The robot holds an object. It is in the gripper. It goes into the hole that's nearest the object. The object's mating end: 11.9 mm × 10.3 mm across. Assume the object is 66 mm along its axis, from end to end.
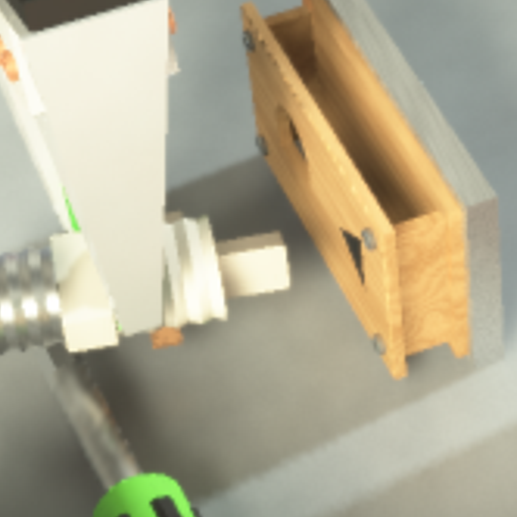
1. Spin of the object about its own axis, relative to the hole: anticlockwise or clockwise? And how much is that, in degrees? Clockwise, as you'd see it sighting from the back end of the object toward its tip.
0°
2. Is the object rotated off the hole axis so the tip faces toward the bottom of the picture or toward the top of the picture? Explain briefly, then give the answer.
Tip at x=284, y=254
50 mm back along its center line: x=35, y=298
If it were straight, that would be at x=45, y=334
The difference has a component of 38.1 px toward the top of the picture
At about 5.12 px/mm, that's 38.1 / 5.12 = 7.4 mm
Its back end leans asin(7.4 / 50) = 9° that way, so its tip points toward the bottom of the picture
Final answer: down
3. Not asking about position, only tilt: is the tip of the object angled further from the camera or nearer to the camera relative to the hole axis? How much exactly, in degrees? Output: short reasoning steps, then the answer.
If it were straight, the object would be seen about 79° from end-on
It's seen about 87° from end-on
Its back end leans 87 - 79 = 8° further from the camera, so its tip points nearer to the camera
Final answer: nearer, 8°
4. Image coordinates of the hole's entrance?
x=355, y=252
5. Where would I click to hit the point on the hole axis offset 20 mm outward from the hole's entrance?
x=261, y=283
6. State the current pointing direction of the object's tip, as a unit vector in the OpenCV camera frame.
[0.98, -0.17, 0.09]
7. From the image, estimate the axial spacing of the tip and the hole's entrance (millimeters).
12.9 mm
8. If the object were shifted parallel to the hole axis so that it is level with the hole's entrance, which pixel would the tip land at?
x=345, y=234
